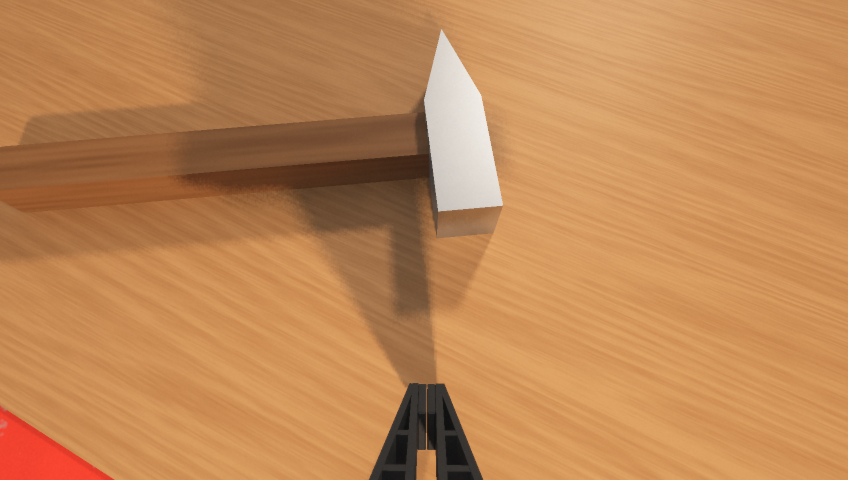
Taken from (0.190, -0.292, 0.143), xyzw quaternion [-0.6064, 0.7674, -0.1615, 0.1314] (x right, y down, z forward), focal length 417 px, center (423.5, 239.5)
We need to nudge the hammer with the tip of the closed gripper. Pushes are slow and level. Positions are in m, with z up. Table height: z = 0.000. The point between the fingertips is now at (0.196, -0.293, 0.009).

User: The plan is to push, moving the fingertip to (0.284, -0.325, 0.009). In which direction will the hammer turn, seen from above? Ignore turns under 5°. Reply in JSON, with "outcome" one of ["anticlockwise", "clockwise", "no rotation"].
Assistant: {"outcome": "anticlockwise"}

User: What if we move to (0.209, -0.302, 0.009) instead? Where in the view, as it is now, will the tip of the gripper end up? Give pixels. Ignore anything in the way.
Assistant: (445, 349)

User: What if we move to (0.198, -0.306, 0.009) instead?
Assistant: (467, 383)

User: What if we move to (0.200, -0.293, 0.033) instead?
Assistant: (423, 379)

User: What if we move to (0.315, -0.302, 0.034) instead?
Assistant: (374, 47)

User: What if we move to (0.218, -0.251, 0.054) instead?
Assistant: (210, 332)
